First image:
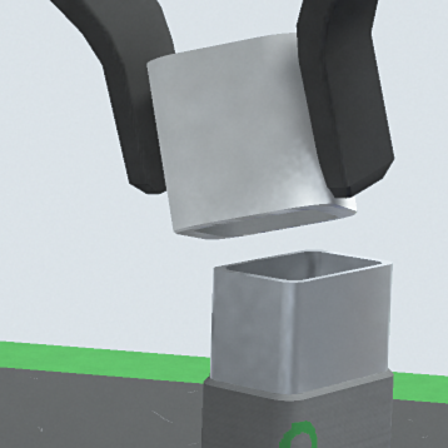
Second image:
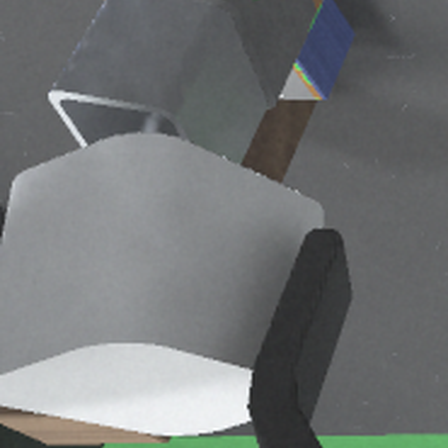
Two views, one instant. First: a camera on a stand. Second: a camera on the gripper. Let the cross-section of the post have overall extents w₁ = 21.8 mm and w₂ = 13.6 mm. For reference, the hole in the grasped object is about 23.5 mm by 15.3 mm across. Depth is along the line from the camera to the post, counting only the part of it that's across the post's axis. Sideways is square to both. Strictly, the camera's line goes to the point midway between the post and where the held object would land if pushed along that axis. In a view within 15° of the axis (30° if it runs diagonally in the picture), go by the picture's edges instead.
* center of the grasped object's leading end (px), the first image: [267, 223]
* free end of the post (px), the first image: [304, 265]
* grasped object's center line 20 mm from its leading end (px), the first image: [243, 68]
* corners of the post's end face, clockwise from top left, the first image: [206, 268], [313, 248], [399, 262], [293, 283]
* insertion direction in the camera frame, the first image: [-0.02, 0.97, 0.23]
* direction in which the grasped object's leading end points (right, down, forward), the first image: [0.16, 0.99, -0.02]
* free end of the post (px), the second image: [140, 152]
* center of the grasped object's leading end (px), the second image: [178, 197]
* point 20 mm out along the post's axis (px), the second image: [50, 322]
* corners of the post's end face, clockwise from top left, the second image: [41, 88], [172, 109], [226, 209], [112, 190]
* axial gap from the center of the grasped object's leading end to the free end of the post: 4.5 mm
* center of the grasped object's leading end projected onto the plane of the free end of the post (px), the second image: [196, 162]
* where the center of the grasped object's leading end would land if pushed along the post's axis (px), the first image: [266, 258]

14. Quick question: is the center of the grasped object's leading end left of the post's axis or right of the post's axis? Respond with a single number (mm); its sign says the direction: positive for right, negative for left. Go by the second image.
5.6

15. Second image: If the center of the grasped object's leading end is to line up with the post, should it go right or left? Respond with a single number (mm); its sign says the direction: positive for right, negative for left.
-5.6

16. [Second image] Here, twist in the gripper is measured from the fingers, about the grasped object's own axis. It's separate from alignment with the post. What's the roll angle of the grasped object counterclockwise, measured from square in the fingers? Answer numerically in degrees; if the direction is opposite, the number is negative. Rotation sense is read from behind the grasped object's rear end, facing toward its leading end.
28

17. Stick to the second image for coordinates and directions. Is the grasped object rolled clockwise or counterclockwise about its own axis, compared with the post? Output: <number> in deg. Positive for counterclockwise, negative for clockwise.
28

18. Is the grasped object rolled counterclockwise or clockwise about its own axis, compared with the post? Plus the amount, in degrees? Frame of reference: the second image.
counterclockwise, 28 deg
